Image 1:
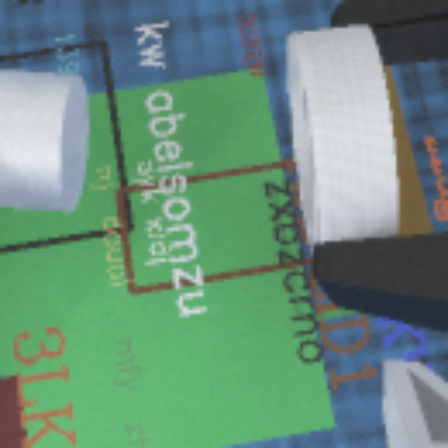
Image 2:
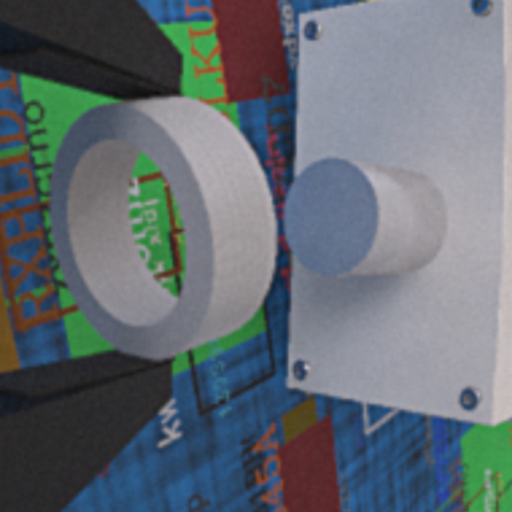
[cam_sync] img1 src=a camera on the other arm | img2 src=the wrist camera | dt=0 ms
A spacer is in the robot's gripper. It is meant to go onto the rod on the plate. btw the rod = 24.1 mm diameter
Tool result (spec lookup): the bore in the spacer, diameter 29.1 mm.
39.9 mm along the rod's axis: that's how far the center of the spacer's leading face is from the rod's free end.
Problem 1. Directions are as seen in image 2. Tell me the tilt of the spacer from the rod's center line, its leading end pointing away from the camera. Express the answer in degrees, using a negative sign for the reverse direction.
-0.2
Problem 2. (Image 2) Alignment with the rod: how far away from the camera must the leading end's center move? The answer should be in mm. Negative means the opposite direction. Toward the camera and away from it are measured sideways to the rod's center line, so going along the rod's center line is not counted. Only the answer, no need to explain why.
0.4
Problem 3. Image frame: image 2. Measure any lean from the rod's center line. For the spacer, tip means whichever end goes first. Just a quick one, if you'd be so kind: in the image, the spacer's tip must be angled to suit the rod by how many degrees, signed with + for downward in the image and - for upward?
+12.2°
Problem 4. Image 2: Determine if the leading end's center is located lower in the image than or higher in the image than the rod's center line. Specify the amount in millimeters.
1.8 mm lower
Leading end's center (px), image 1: [302, 148]
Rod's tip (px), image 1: [75, 143]
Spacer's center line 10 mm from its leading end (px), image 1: [358, 141]
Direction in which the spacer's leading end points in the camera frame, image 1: [-0.99, 0.12, -0.06]
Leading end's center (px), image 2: [184, 219]
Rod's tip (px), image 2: [329, 216]
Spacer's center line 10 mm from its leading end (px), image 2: [137, 230]
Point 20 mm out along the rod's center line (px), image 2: [263, 212]
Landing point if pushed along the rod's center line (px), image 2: [330, 225]
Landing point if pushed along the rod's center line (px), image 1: [76, 133]
